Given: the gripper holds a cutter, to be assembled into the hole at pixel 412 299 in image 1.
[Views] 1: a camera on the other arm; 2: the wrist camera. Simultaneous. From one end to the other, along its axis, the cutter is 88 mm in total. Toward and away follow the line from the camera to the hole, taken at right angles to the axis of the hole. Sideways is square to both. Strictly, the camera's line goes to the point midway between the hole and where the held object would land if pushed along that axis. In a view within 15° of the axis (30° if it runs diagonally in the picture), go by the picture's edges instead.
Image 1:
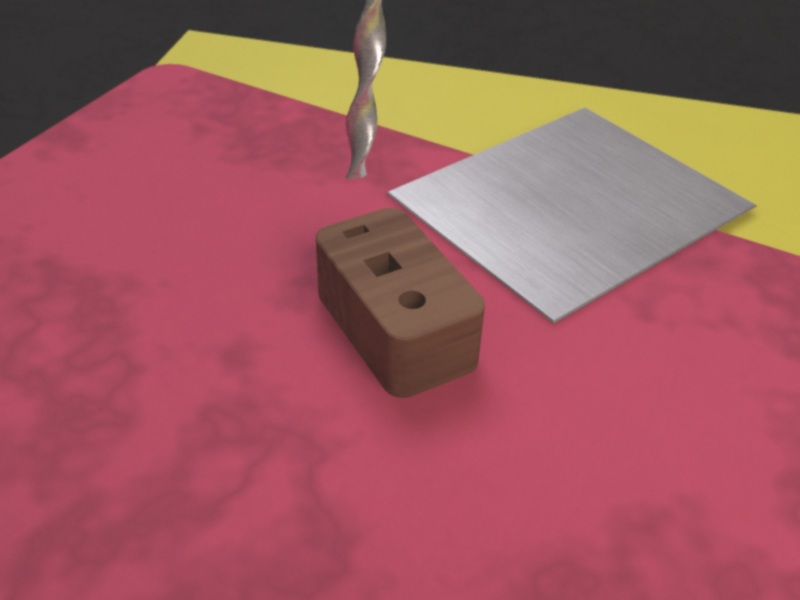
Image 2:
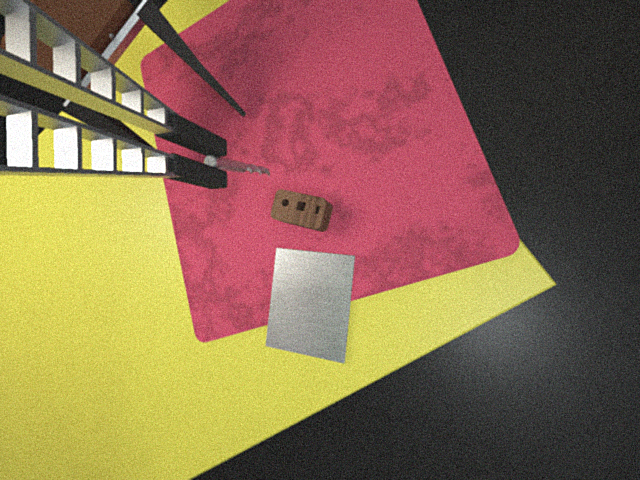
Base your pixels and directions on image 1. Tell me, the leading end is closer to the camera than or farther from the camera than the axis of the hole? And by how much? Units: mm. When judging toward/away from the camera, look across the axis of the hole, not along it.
7.0 mm closer
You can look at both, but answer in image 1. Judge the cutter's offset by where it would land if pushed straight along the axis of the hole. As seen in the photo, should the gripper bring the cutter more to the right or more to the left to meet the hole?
It should bring it more to the right.
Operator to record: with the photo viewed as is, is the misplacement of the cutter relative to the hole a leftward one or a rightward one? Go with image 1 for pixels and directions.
Leftward
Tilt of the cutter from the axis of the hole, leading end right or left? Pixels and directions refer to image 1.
left
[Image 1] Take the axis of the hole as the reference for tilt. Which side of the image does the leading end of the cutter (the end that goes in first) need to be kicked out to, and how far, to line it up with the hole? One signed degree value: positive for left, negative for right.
-5°
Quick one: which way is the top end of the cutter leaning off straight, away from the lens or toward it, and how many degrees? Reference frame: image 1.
Away from the lens, 16°
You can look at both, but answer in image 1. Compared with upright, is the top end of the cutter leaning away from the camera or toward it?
away
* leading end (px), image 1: [356, 175]
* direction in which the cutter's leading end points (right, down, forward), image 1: [-0.12, 0.89, 0.44]
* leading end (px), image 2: [268, 172]
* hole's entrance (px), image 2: [285, 202]
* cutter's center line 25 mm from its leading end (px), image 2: [256, 170]
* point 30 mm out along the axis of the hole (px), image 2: [270, 195]
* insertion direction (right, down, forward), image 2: [0.31, 0.09, 0.95]
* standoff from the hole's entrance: 45.3 mm
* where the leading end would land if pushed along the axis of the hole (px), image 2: [290, 186]
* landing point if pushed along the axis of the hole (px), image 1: [357, 316]
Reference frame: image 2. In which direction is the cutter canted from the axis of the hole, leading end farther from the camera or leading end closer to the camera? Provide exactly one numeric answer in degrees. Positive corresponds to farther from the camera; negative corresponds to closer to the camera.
14
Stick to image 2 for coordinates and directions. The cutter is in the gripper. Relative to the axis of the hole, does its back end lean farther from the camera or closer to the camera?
closer
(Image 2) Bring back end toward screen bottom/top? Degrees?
Toward screen top, 9°
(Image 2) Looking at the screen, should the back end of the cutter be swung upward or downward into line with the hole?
upward
